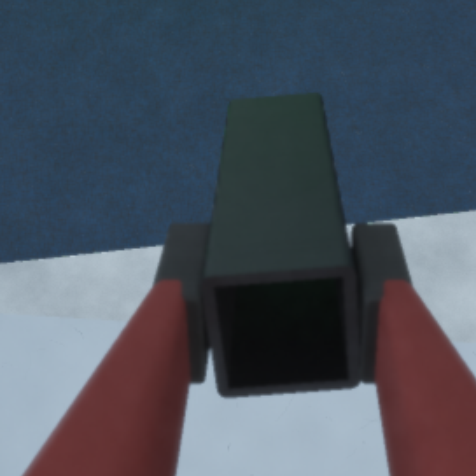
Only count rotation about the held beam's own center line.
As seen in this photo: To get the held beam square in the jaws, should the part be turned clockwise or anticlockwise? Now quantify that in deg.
5° clockwise
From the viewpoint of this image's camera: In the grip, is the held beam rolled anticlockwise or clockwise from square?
Anticlockwise
